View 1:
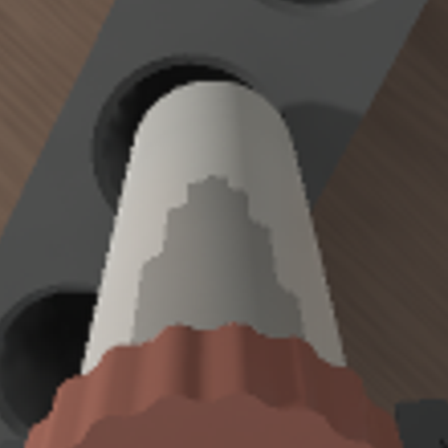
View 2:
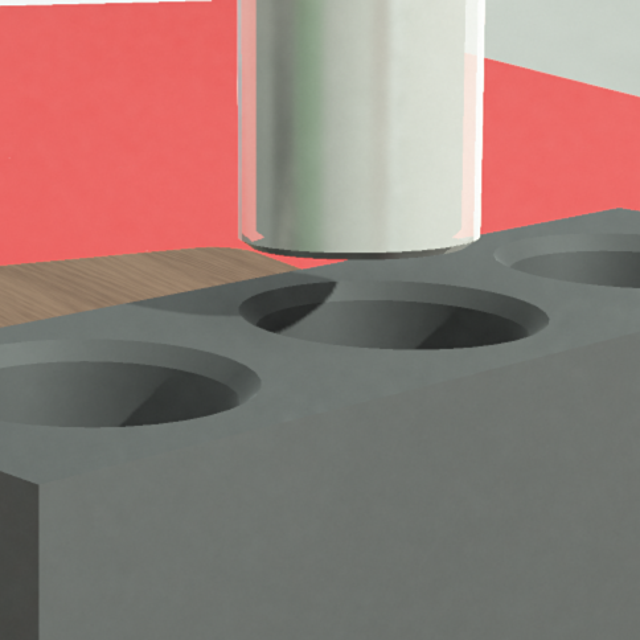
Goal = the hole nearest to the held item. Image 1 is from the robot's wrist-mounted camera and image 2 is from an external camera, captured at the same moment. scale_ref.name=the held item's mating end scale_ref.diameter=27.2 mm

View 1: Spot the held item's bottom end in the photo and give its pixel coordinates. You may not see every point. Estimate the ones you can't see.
(213, 158)
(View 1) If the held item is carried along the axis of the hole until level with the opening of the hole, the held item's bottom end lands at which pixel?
(214, 149)
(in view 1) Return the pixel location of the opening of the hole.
(191, 153)
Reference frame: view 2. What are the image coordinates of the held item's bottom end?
(357, 244)
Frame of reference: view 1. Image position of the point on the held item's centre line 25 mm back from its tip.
(213, 197)
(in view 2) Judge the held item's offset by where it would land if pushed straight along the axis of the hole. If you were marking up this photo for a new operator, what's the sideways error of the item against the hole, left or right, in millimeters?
Left, 4.2 mm
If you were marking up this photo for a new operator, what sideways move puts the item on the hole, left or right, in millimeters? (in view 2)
Right, 4.2 mm
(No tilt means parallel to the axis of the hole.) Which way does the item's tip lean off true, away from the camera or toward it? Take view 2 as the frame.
Toward
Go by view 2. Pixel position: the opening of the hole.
(392, 312)
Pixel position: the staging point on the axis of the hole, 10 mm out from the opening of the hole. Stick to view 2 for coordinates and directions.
(395, 226)
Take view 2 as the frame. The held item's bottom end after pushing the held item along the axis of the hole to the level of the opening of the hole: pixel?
(355, 310)
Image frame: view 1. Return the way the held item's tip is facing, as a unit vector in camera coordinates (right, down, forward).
[0.02, -0.39, 0.92]
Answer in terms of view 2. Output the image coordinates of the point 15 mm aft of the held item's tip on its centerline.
(358, 111)
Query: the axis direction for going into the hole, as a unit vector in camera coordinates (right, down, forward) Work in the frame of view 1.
[0.06, -0.35, 0.94]
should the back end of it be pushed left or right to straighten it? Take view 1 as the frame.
left
